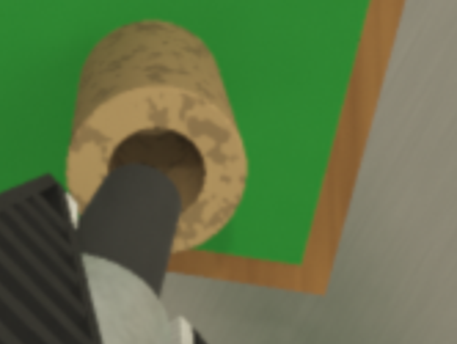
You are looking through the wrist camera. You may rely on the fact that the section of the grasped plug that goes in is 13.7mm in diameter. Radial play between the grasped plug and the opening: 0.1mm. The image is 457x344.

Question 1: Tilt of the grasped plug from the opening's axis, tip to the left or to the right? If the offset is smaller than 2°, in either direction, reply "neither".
Right
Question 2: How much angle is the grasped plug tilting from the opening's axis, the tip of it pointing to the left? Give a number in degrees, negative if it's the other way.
-14.3
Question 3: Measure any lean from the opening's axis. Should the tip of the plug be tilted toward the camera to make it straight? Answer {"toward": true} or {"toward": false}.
{"toward": false}
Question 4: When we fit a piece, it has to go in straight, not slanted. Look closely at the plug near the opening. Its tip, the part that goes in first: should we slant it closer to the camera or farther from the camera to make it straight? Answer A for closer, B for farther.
B
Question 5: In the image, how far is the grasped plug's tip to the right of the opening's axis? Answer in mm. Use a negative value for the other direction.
-2
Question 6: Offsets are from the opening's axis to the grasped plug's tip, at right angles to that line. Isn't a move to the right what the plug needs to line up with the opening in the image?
Yes
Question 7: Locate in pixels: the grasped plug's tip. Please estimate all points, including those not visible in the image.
(139, 201)
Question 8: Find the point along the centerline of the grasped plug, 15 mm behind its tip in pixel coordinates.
(111, 266)
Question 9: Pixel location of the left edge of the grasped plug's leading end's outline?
(98, 197)
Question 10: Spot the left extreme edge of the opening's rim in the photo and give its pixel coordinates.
(106, 177)
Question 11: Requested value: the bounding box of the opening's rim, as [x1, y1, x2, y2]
[106, 127, 205, 220]
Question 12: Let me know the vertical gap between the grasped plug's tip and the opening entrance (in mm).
10
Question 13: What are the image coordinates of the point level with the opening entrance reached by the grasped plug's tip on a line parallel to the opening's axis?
(138, 175)
